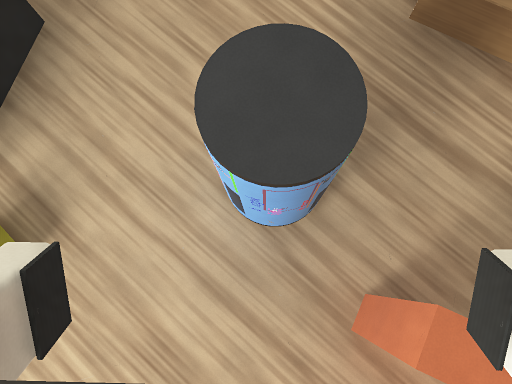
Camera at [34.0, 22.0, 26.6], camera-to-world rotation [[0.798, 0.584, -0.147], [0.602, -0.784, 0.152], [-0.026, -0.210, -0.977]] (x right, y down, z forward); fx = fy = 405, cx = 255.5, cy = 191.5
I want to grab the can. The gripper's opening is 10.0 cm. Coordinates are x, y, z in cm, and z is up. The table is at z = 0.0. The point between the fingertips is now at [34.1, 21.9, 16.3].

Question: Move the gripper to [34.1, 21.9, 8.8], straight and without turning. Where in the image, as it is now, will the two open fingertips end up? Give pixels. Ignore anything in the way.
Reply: [150, 280] and [384, 285]

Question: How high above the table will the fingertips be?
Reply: 8.8 cm

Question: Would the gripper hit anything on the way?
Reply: Yes.
